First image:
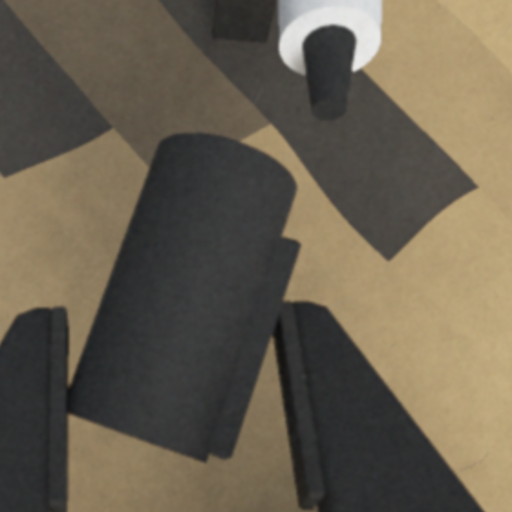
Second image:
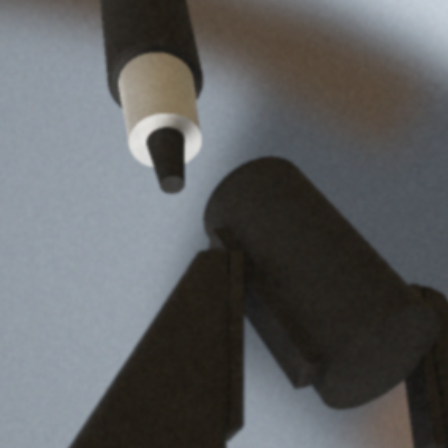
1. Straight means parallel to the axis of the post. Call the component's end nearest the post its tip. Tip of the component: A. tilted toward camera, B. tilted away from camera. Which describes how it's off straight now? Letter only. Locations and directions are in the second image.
B
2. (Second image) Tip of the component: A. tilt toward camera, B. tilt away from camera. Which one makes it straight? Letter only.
A
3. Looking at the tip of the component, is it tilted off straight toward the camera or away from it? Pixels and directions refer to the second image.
Away
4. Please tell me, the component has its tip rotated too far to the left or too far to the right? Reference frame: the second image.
Too far to the left.
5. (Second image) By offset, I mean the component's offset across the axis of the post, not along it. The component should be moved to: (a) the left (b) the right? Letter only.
a
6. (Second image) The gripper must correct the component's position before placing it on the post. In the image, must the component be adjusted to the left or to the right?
To the left
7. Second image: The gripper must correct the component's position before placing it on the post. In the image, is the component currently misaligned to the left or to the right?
To the right
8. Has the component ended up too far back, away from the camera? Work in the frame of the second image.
Yes
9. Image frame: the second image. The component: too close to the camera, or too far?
Too far
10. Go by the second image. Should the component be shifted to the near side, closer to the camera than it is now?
Yes
